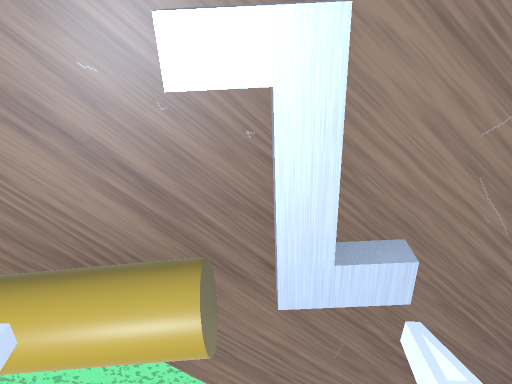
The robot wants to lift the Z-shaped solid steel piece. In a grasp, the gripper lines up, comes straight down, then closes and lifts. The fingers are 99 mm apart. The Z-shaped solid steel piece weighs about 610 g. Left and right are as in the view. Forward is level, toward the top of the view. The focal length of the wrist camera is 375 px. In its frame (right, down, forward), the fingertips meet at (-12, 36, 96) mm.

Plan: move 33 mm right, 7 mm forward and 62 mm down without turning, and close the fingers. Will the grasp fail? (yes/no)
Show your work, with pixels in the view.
Open fingertips: (181, 193) and (433, 194)
Their height above the table: 12 mm
Way in: clear.
The fingers overlap it by 5 mm from their tips.
Width at the pads: 24 mm
Once gripped, the pads press on it head-on.
Weight: about 610 g
Center of mass: (304, 178), 5 mm horizontally from the middle of where it's gripped
The pads can hold that.
Answer: no
